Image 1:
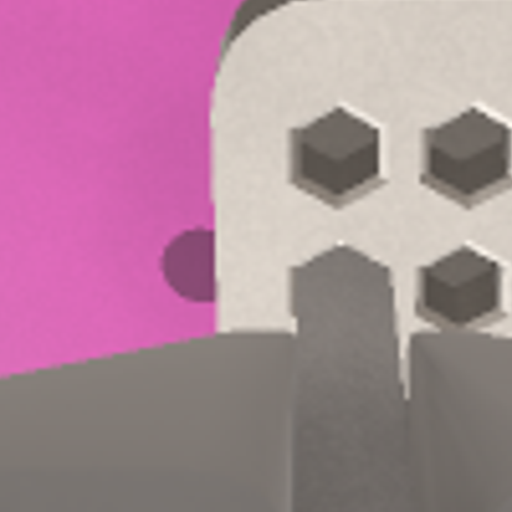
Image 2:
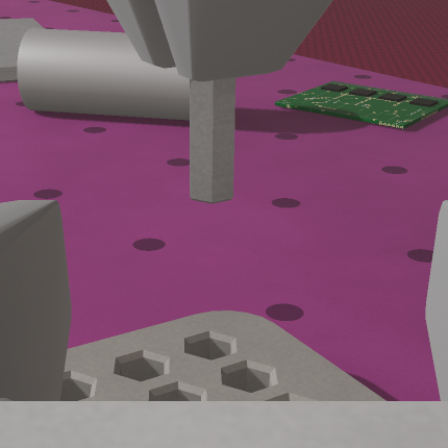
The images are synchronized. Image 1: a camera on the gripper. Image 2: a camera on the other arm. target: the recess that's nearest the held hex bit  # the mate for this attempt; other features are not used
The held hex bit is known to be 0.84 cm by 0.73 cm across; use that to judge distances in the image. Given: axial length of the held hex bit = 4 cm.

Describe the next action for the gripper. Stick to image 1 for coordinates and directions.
It's lined up and straight, so push it straight in.
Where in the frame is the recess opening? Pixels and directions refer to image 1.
(339, 155)
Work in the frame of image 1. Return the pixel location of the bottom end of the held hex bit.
(344, 290)
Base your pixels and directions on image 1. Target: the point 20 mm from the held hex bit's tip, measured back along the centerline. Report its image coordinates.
(350, 418)
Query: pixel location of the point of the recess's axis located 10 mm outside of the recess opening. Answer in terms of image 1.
(340, 196)
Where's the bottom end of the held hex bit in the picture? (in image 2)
(211, 196)
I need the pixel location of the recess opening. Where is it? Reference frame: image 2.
(210, 345)
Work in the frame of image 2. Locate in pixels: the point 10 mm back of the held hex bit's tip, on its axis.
(211, 139)
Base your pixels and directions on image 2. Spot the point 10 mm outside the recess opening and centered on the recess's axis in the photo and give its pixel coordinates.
(210, 296)
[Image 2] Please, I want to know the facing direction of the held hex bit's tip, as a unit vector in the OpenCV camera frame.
[-0.02, 0.91, 0.42]
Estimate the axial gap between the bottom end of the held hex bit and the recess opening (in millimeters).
29
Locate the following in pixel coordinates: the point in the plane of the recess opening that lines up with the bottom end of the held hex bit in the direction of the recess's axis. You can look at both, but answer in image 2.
(209, 345)
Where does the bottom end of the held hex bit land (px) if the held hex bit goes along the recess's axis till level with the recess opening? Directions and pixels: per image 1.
(338, 157)
